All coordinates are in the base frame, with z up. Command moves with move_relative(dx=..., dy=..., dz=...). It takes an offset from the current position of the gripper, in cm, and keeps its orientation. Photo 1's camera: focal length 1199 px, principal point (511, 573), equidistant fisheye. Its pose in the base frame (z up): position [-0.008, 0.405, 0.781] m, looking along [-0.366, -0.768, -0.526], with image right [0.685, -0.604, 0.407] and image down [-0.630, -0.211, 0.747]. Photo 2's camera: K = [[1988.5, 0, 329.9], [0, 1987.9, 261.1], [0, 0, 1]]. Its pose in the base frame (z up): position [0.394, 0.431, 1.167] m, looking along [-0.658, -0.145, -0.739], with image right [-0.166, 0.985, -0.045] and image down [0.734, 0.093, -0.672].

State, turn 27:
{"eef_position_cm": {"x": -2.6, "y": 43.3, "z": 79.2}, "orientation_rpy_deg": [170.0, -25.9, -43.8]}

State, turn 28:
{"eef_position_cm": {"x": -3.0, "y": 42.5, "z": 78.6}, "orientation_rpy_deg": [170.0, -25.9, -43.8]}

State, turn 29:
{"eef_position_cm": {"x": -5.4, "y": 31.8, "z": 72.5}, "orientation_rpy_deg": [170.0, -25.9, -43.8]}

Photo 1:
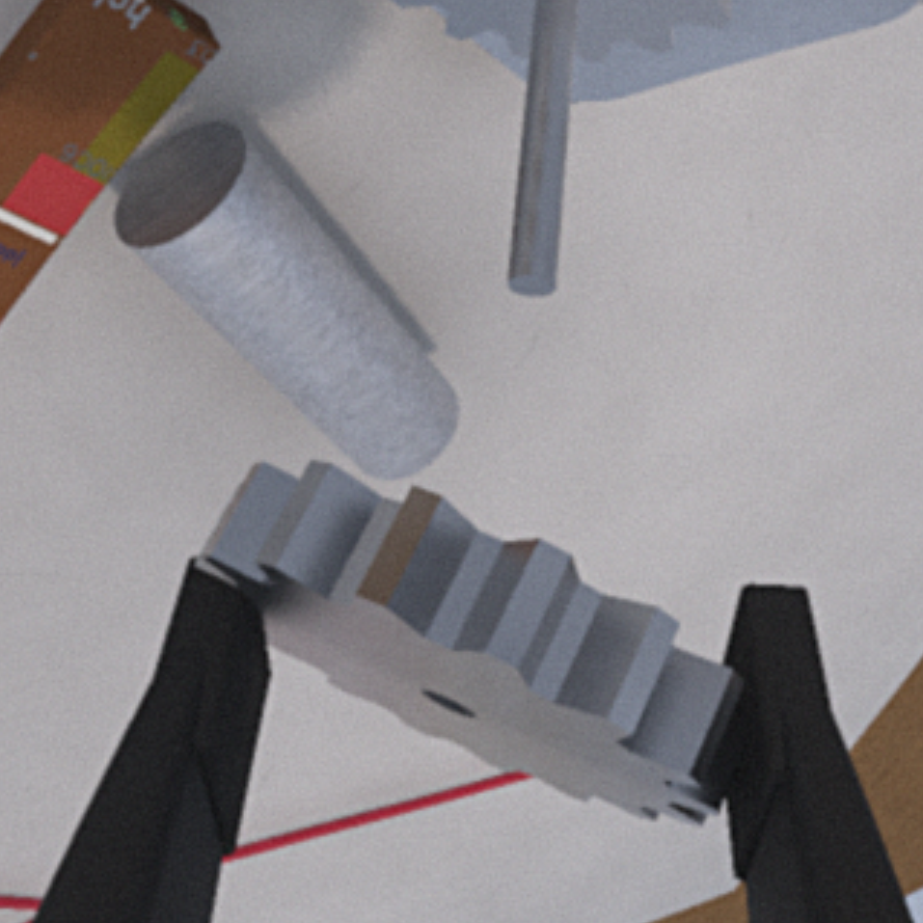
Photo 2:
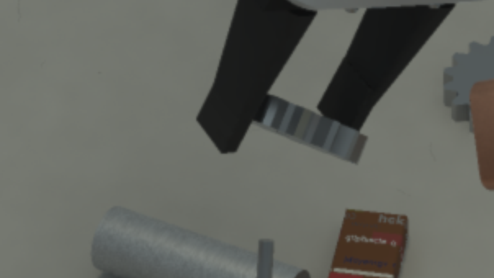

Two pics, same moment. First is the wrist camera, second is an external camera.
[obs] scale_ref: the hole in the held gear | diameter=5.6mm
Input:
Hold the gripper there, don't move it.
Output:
move_relative(dx=0.0, dy=0.0, dz=0.0)

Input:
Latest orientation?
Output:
[170.0, -25.9, -43.8]
